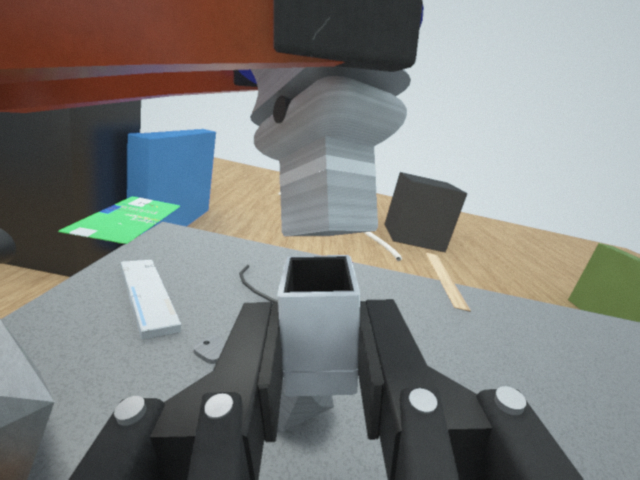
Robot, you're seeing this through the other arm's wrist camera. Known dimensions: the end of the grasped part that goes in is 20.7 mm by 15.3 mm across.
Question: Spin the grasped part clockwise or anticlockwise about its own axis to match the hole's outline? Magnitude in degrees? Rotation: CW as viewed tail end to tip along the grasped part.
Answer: Clockwise, 36.2°
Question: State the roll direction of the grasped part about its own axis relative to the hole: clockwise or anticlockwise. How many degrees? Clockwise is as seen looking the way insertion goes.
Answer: Anticlockwise, 36.2°
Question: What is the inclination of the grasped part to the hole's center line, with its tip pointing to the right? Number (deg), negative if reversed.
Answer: 1.4
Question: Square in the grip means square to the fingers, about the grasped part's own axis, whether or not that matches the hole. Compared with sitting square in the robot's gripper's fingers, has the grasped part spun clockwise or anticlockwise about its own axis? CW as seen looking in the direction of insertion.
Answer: Anticlockwise
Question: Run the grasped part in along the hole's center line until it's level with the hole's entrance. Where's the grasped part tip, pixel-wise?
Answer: [328, 272]
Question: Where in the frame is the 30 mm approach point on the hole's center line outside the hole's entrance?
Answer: [315, 157]
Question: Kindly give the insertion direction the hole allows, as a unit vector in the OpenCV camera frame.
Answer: [0.02, 0.94, 0.33]
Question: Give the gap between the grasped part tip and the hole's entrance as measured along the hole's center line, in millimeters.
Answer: 11 mm
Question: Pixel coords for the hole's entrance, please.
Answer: [318, 272]
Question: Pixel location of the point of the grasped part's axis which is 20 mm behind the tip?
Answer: [324, 157]
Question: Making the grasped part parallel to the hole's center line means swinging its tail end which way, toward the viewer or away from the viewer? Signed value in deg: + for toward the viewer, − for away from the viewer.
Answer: 21.8
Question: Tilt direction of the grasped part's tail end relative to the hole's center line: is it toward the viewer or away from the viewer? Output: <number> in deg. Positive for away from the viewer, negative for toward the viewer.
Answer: 21.8
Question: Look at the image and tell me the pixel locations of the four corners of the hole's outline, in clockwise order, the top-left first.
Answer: [291, 258], [344, 256], [351, 290], [286, 291]
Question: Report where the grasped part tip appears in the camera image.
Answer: [327, 233]
